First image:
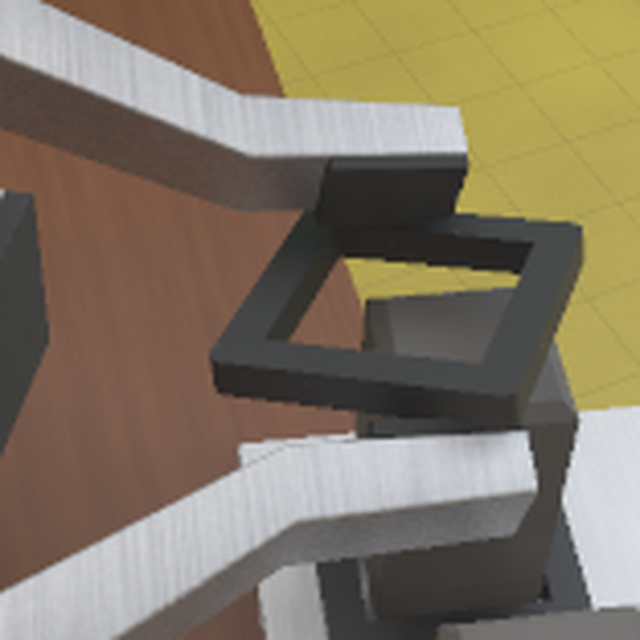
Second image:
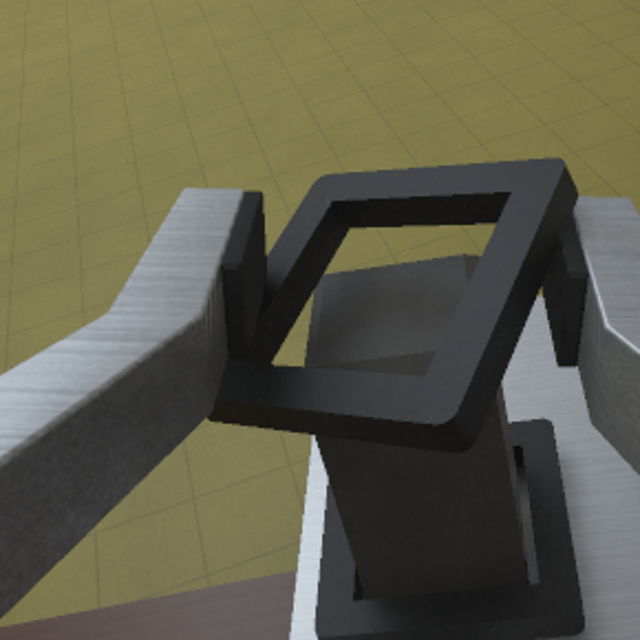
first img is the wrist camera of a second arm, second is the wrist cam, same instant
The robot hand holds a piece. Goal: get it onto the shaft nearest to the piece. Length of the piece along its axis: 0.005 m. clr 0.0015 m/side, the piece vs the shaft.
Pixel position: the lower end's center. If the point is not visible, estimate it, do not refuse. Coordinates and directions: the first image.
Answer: [406, 323]
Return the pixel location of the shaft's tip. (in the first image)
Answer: [471, 347]
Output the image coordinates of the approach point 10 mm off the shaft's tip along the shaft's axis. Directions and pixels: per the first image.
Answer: [479, 293]
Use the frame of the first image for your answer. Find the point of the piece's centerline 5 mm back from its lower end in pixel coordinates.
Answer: [403, 289]
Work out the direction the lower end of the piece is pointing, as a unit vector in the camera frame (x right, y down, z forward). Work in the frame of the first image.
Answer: [0.08, 0.84, 0.54]
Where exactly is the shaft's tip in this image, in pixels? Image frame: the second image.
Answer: [393, 307]
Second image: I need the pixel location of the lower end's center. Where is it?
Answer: [391, 306]
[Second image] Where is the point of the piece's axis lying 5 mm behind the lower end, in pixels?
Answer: [372, 277]
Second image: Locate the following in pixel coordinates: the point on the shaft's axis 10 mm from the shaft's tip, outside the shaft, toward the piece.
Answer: [378, 243]
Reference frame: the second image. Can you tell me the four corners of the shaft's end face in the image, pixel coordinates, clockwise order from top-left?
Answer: [325, 274], [464, 254], [471, 346], [314, 366]
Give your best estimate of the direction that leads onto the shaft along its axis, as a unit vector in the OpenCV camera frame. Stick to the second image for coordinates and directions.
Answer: [0.20, 0.82, 0.54]
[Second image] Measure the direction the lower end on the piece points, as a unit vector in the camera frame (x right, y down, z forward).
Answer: [0.44, 0.69, 0.57]
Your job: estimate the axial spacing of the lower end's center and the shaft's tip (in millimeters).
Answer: 7 mm
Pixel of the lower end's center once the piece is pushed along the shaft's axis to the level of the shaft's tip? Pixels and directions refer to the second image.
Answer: [402, 352]
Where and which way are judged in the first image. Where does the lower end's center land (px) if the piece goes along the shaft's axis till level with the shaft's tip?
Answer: [402, 361]
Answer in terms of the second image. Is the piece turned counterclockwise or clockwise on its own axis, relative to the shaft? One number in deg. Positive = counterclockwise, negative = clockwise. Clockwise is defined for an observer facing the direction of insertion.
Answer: -27
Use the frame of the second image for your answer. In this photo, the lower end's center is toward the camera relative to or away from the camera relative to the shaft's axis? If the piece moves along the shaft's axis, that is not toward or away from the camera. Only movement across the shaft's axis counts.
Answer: toward
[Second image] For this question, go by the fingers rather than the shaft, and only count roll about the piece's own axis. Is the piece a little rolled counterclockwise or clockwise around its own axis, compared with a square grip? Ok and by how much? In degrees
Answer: clockwise, 24°
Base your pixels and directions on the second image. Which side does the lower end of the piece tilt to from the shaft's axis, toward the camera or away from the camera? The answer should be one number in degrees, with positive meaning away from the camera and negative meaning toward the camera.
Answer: +4
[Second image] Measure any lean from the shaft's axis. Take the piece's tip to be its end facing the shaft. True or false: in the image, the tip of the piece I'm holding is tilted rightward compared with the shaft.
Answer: True
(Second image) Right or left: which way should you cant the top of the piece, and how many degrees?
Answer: Right, 16 degrees
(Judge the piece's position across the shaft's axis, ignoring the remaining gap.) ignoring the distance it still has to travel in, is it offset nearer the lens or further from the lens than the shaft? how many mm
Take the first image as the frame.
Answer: nearer the lens, 4 mm
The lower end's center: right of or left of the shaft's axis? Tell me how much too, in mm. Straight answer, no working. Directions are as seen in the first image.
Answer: left, 8 mm
